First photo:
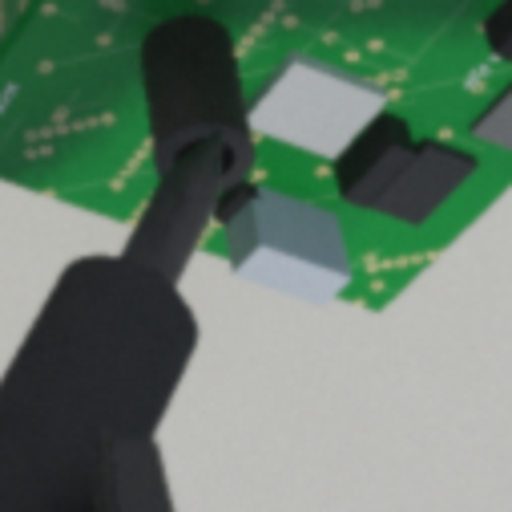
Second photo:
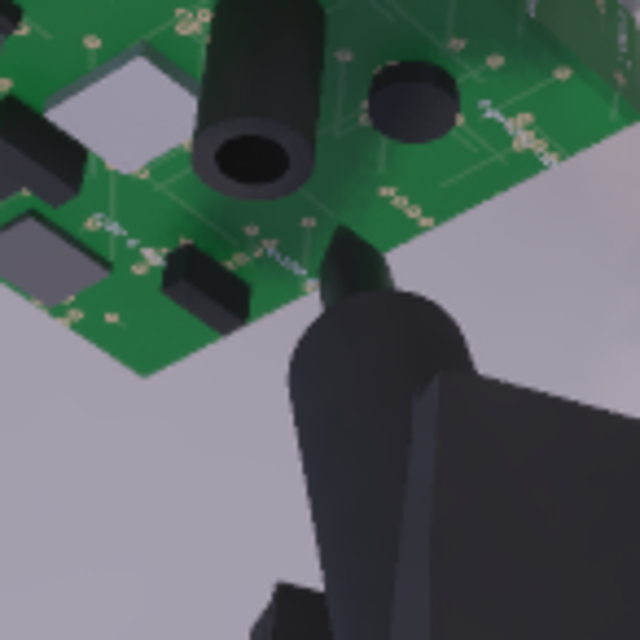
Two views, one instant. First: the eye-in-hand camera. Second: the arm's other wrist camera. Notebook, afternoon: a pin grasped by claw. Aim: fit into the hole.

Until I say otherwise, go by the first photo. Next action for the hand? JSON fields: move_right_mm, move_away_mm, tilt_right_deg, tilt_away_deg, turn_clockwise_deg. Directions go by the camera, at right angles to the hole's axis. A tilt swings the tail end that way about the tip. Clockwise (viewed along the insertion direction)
{"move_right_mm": -1.7, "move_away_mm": 7.0, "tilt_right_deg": 26, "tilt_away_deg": 6, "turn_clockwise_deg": 0}
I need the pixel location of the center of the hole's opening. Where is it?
[204, 159]
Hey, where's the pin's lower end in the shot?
[219, 132]
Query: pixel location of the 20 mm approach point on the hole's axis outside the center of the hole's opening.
[234, 347]
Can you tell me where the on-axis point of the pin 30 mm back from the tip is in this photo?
[78, 406]
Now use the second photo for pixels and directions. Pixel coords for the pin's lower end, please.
[340, 228]
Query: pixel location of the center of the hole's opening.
[252, 160]
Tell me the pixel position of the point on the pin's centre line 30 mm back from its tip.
[401, 453]
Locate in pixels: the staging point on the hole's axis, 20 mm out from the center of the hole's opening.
[223, 395]
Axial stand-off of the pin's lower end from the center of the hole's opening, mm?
3.6 mm
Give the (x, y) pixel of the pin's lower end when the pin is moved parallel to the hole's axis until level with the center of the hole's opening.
[343, 189]
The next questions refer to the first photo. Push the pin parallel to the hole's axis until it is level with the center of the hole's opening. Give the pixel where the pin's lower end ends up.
[214, 101]
